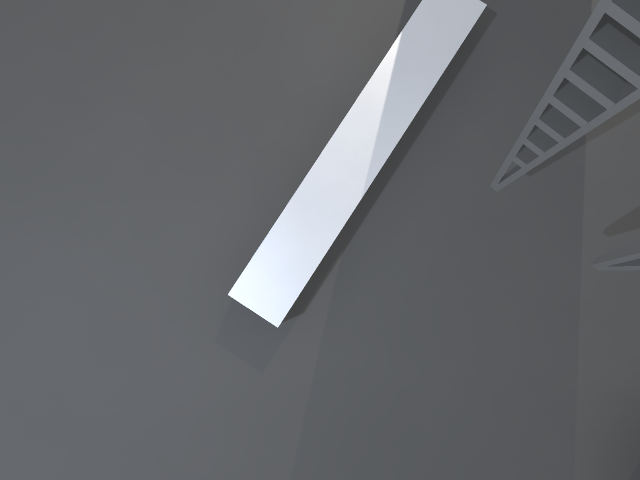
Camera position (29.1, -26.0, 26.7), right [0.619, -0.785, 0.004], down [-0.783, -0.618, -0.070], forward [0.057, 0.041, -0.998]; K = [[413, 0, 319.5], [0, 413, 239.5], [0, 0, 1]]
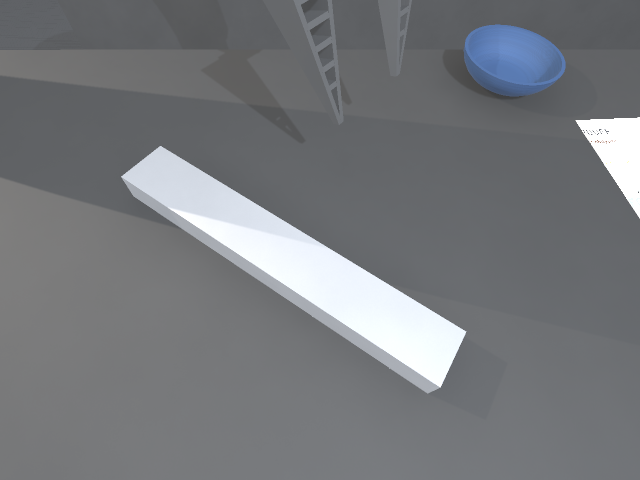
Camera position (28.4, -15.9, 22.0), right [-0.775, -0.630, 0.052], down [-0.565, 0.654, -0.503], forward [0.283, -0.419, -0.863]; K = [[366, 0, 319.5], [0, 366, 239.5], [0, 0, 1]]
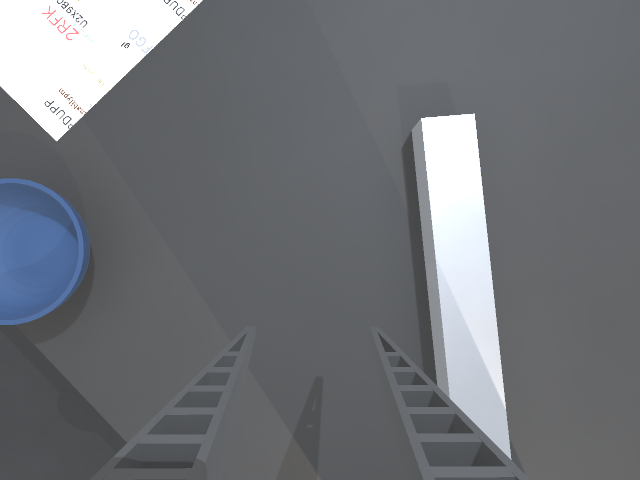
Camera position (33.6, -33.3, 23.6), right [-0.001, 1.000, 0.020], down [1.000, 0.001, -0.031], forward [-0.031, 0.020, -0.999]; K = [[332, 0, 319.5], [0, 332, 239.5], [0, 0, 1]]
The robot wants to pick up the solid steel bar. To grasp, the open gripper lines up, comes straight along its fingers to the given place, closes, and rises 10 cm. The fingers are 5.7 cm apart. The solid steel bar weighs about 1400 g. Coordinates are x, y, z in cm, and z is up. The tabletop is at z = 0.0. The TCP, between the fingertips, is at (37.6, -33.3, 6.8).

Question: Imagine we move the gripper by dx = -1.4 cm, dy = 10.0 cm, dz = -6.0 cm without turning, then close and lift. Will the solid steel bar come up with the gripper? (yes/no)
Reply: yes

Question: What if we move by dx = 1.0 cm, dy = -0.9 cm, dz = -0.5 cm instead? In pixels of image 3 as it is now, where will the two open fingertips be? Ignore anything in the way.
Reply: (240, 348) and (351, 348)

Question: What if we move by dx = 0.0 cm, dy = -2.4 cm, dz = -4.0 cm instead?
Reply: (227, 314) and (319, 315)

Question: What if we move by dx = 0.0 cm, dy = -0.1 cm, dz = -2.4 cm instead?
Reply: (261, 320) and (361, 320)

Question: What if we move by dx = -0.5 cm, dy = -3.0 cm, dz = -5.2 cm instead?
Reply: (223, 303) and (310, 304)
